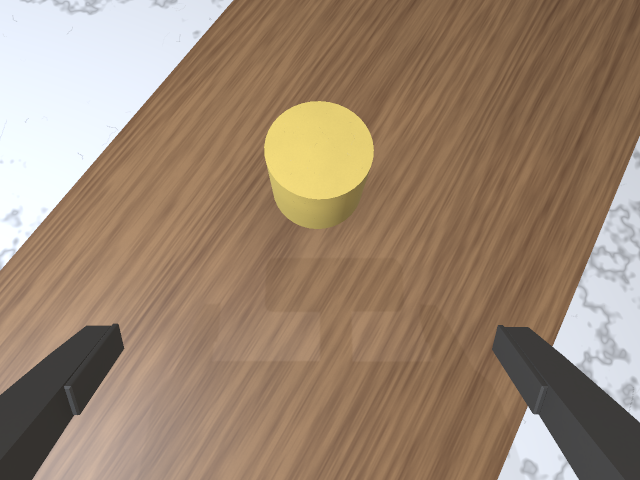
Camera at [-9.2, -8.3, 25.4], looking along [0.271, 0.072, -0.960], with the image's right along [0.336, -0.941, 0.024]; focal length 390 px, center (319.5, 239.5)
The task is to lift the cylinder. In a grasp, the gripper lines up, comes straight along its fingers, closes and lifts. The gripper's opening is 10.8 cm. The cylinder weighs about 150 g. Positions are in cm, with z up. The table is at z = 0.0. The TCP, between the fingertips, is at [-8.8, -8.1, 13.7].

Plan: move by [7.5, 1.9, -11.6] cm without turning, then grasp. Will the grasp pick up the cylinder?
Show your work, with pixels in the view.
Open fingertips: [235, 218] and [406, 219]
Their height above the table: 2.0 cm
Way in: clear.
The fingers overlap it by 0.5 cm from their tips.
They only catch its edge, so the first finger pushes it aside.
Answer: No.
